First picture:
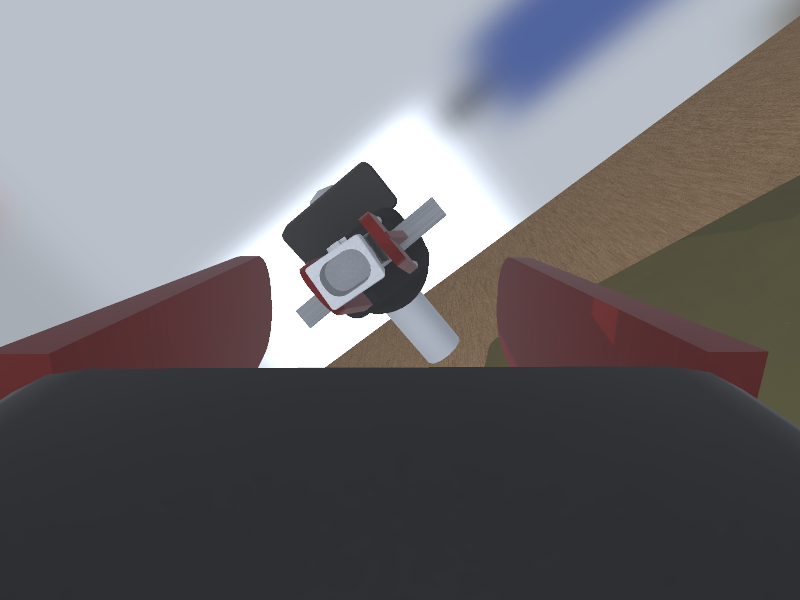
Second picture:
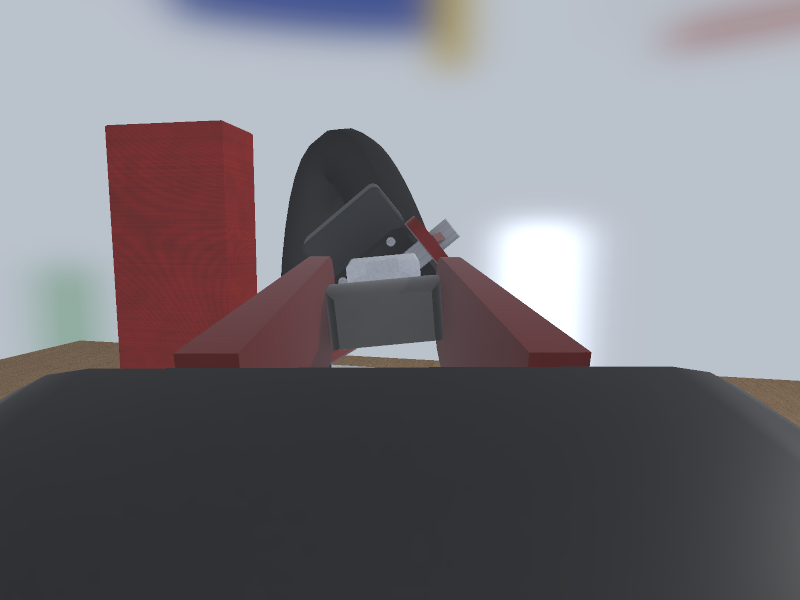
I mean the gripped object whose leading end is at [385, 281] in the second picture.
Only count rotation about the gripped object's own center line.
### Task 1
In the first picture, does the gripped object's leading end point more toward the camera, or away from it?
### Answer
Toward
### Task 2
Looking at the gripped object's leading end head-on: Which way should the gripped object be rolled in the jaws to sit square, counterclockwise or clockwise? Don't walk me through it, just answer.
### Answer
Counterclockwise
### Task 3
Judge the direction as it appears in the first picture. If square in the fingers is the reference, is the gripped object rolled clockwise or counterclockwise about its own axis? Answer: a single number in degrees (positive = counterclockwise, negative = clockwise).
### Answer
-6
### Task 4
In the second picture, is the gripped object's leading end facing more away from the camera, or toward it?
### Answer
Away
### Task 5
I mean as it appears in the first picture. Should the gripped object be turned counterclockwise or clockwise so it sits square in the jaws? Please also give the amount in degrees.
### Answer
6 degrees counterclockwise
